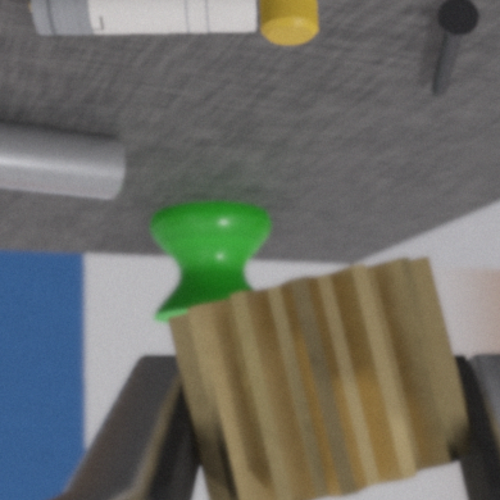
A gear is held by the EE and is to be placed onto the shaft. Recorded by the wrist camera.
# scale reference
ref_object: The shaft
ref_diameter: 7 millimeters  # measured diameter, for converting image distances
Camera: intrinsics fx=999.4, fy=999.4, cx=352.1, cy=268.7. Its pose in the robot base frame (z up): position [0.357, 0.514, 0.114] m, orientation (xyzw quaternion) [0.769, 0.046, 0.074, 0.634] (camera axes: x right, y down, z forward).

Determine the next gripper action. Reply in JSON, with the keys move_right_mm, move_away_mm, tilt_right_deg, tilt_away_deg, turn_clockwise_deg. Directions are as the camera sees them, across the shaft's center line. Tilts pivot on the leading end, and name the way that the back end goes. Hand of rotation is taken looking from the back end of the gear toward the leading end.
{"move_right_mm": 0.2, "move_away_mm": 1.0, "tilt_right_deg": -11, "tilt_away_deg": -5, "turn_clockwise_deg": 0}
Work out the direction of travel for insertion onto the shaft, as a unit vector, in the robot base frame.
[0.00, 0.00, -1.00]
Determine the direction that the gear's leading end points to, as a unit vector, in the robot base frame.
[-0.19, 0.05, -0.98]
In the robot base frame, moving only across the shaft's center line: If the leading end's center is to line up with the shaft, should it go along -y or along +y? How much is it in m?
0.001 m -y
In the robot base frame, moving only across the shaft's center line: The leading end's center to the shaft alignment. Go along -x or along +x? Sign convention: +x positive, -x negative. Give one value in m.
0.000
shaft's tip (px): (289,35)
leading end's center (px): (299,290)
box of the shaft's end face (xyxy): [267, 26, 312, 45]
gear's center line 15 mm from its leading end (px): (330,419)
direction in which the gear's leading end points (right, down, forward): [-0.24, -0.97, 0.10]
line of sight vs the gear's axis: 85 degrees
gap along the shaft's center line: 0.031 m
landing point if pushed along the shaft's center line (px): (288,32)
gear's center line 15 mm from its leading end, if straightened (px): (305,423)
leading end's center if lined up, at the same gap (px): (301,292)
